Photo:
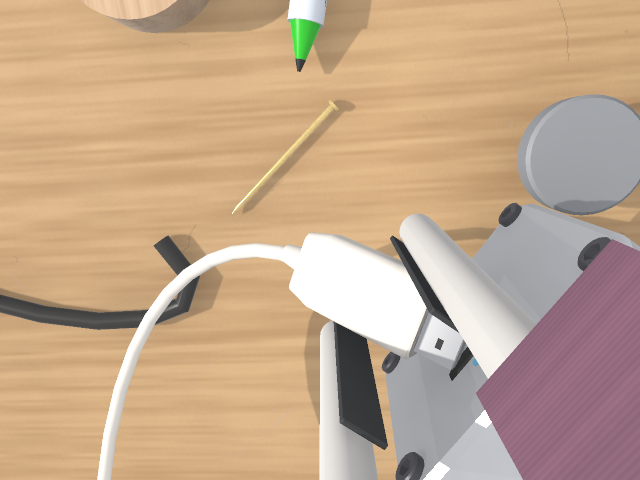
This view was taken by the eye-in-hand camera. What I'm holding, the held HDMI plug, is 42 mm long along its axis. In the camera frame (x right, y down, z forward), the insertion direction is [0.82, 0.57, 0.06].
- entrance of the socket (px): (471, 350)
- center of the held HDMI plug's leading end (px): (466, 338)
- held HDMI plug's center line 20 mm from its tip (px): (383, 298)
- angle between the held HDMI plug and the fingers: 123 degrees
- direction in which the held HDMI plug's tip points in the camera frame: [0.81, 0.36, -0.47]
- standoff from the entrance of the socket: 0.002 m
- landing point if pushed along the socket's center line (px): (475, 345)
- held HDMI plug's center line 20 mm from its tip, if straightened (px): (388, 284)

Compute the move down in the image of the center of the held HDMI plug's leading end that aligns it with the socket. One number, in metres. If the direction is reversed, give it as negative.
0.002

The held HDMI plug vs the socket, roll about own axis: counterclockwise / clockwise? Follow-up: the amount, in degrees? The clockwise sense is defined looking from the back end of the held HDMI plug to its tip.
1 degree clockwise

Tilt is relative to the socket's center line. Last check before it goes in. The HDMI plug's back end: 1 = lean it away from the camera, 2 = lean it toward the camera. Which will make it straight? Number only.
2

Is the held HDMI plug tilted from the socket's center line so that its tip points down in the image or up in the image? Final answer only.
up

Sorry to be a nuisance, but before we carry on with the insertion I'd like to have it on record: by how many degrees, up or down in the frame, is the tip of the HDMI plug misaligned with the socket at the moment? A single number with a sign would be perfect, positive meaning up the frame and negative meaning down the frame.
+10°
